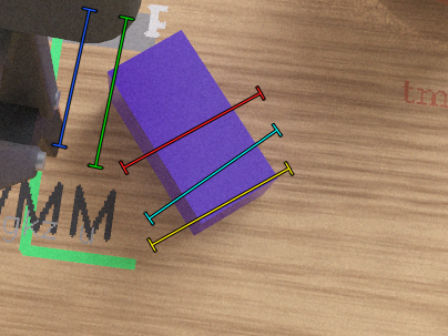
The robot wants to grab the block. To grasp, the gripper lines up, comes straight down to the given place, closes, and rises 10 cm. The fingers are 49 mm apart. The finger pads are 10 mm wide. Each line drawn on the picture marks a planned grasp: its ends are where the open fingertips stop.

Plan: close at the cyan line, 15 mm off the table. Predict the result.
It's held firmly, and lifts cleanly.
